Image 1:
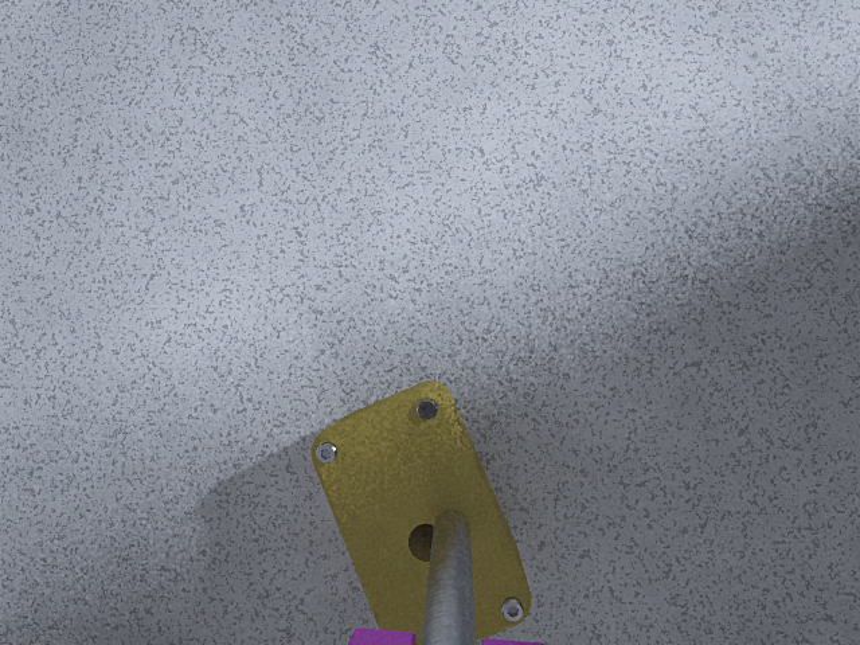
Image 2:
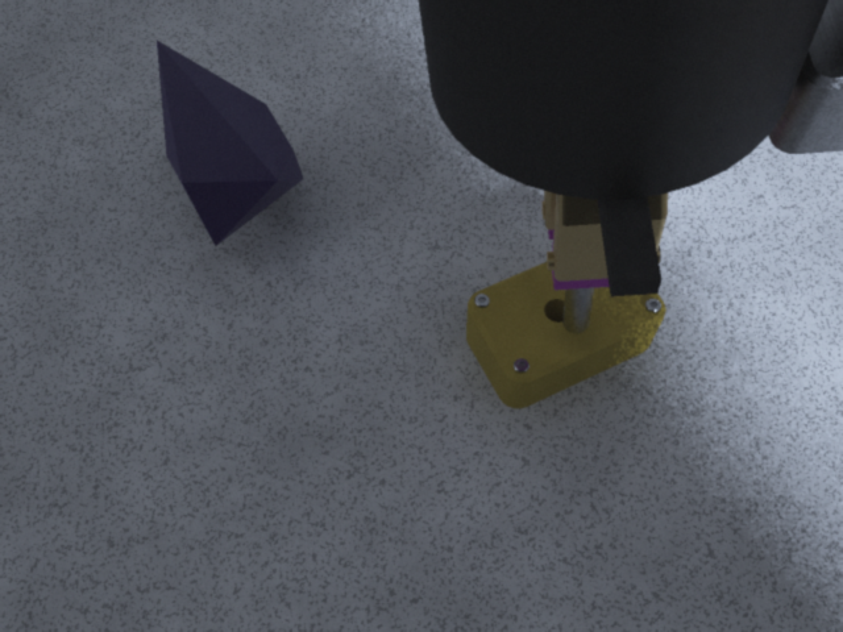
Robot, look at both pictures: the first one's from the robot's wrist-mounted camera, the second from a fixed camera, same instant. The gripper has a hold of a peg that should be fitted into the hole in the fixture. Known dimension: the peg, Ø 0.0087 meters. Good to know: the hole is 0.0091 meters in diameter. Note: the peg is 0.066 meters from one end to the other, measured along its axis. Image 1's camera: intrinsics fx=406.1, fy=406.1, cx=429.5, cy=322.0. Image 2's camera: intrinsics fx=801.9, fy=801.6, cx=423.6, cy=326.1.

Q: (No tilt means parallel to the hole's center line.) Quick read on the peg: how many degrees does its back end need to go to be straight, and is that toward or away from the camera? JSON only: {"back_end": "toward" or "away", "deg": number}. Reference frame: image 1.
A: {"back_end": "toward", "deg": 5.2}
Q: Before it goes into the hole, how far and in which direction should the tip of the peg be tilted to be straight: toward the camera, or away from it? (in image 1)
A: 5.2° away from the camera
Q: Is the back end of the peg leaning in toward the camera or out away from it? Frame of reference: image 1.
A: away
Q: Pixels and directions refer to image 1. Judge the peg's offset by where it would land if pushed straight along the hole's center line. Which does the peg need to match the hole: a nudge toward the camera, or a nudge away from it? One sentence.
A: It needs a nudge away from the camera.
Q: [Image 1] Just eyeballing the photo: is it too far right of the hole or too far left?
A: It's too far right.
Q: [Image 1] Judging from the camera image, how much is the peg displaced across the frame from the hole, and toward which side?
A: 6 mm toward the right
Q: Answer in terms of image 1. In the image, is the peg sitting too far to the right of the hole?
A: Yes
